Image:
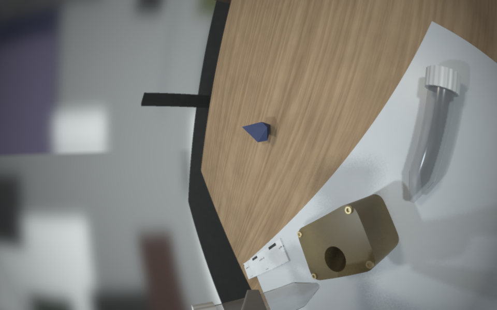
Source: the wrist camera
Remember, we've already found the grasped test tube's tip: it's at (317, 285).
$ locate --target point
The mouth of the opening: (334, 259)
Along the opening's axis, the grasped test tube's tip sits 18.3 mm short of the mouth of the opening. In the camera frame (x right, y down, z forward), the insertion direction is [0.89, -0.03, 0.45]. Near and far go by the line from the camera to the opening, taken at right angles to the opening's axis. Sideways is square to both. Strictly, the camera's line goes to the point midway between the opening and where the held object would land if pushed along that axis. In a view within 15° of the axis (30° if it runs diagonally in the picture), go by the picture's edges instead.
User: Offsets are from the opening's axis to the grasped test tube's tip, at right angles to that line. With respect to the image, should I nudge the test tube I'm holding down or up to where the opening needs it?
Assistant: up
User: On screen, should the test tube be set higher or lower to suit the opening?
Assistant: higher
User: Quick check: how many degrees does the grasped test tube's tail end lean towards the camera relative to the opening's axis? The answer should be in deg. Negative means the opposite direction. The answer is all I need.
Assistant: -1
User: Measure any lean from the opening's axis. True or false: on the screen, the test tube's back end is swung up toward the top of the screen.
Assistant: True
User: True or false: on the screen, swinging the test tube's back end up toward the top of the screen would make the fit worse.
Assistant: True
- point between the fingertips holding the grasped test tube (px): (253, 307)
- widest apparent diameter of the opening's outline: 27 px
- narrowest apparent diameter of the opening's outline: 20 px
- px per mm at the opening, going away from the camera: 0.8
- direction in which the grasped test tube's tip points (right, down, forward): [0.91, -0.01, 0.41]
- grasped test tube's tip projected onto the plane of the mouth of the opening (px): (332, 277)
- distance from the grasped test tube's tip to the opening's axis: 18.8 mm
